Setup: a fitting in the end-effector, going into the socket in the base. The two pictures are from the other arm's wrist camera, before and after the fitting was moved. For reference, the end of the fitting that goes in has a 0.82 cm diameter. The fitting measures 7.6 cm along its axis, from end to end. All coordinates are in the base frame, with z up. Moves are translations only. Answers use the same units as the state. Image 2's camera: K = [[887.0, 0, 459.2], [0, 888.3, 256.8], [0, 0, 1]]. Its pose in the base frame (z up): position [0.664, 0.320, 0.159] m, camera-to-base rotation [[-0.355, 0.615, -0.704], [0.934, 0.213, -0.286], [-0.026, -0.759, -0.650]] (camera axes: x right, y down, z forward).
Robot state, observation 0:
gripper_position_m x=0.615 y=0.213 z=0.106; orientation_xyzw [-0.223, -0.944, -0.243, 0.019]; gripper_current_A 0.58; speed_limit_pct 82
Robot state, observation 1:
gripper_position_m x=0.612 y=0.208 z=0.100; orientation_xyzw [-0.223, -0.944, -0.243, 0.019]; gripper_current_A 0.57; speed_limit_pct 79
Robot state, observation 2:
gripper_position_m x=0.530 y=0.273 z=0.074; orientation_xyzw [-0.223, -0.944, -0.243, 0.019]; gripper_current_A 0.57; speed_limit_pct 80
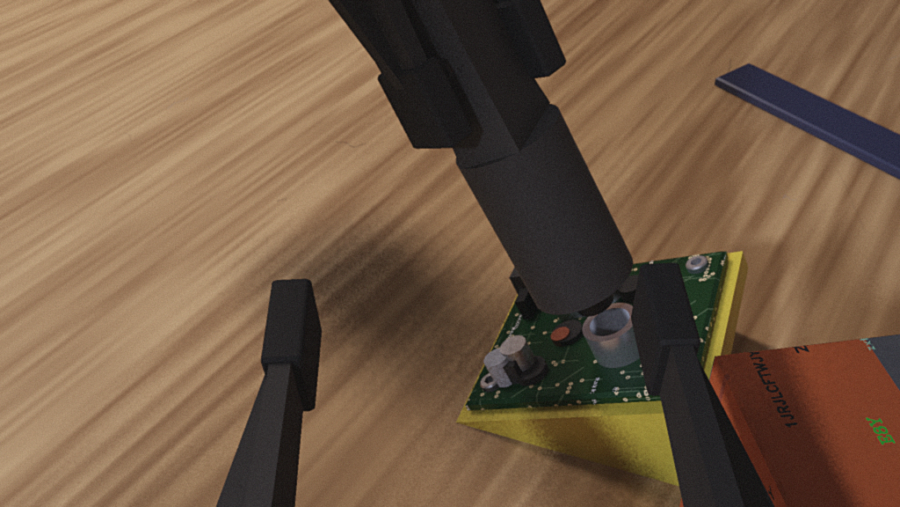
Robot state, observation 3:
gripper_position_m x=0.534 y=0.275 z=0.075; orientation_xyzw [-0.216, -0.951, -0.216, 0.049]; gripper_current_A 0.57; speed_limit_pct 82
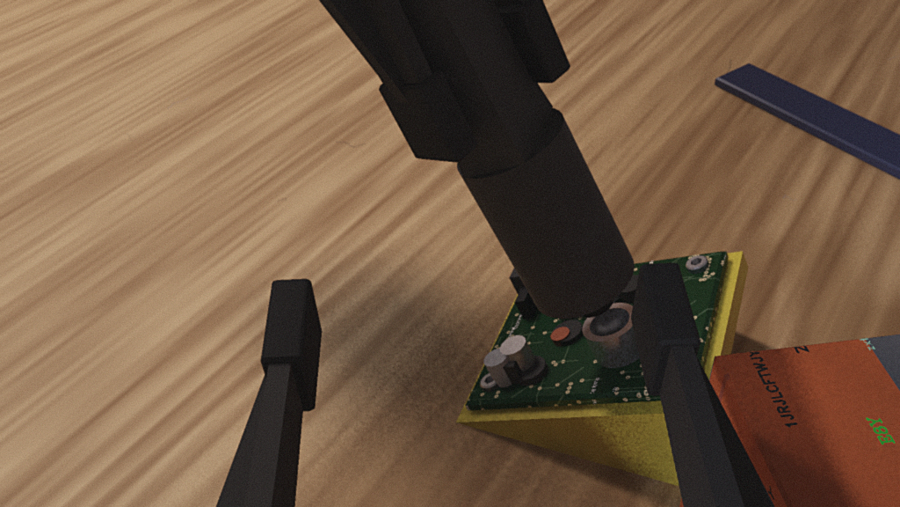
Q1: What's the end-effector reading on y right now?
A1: 0.275
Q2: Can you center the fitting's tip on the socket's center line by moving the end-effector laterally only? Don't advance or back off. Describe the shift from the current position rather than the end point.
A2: x=-0.002 y=0.000 z=0.000
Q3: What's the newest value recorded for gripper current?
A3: 0.57 A
